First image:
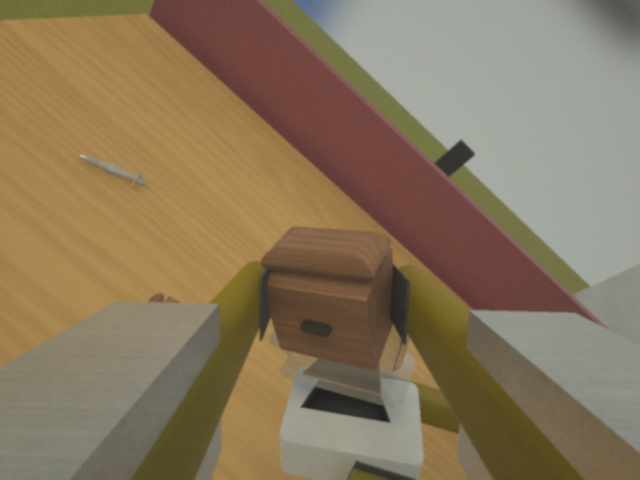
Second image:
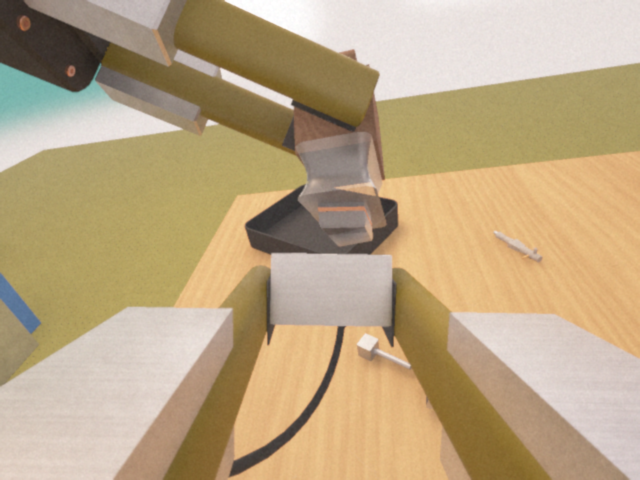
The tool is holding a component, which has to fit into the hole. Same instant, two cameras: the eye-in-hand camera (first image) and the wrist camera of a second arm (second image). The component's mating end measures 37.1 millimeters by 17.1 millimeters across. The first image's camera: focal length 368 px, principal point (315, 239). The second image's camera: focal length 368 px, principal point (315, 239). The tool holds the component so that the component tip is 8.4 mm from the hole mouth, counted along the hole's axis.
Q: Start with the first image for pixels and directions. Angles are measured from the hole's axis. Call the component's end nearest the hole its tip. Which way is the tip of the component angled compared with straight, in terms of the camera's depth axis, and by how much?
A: Away from the camera, 4°

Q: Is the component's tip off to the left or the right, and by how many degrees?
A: The right, 10°

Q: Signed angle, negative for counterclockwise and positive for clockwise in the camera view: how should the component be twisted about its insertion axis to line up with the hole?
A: -15°

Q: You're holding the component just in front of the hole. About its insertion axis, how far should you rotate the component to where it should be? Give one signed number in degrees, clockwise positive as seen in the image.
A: -15°

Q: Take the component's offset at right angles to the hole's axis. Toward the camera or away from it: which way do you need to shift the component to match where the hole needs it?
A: Toward

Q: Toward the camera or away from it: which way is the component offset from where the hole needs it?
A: Away
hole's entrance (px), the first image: (346, 396)
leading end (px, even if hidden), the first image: (348, 379)
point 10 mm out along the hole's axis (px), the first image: (348, 381)
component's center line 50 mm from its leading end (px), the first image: (333, 296)
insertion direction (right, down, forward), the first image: [-0.02, 0.88, 0.47]
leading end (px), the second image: (349, 236)
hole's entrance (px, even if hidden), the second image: (342, 256)
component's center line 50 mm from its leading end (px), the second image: (341, 130)
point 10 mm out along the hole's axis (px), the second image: (343, 232)
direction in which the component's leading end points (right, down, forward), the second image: [0.05, 0.97, -0.24]
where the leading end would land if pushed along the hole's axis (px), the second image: (349, 256)
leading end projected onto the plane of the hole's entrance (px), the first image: (347, 391)
